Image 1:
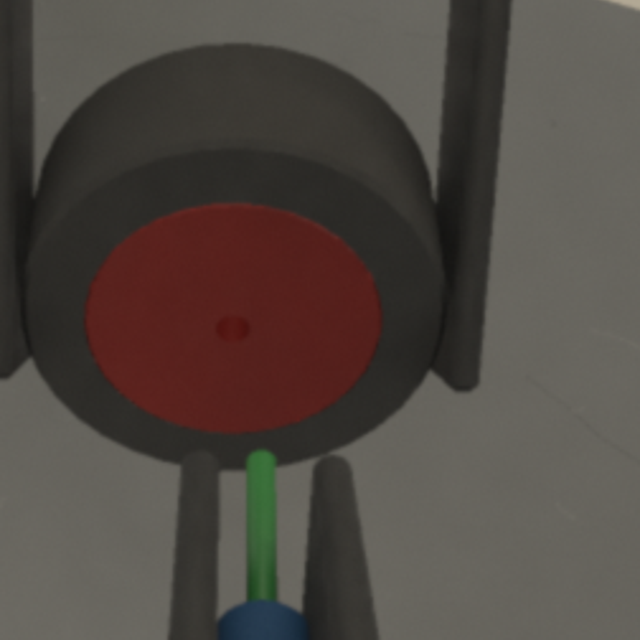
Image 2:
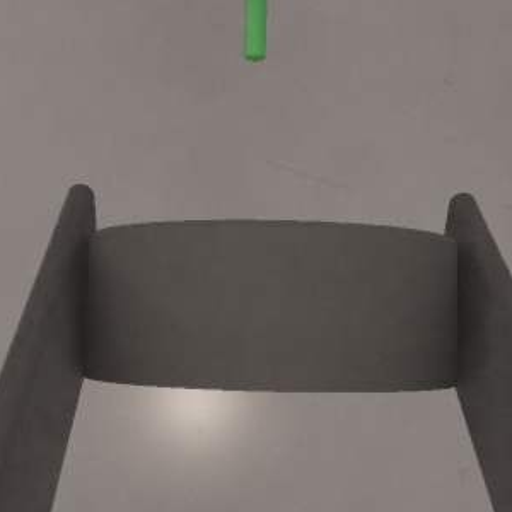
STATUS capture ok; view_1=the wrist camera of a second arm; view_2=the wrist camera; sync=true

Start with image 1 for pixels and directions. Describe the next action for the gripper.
Swing the held roller's rear end 4° away from the viewer, pivoting on its leading end. Shift the held roller 3.5 mm to the right and 2.0 mm toward the viewer. Then guide it straight on.
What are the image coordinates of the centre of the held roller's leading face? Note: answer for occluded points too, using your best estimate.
(232, 329)
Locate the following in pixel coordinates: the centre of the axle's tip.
(261, 459)
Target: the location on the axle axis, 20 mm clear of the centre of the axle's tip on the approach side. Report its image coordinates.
(260, 347)
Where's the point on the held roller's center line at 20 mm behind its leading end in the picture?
(233, 230)
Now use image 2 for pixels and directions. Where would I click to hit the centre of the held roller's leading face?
(271, 240)
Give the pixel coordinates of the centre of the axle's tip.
(254, 59)
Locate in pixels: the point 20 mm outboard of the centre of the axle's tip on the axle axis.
(250, 196)
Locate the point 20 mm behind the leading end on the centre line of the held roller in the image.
(269, 376)
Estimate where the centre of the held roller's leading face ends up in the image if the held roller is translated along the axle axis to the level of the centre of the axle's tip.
(276, 63)
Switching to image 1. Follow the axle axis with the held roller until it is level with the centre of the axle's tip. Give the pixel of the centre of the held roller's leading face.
(230, 472)
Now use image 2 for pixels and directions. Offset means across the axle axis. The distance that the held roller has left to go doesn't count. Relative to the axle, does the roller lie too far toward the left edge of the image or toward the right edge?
It lies too far toward the right edge.
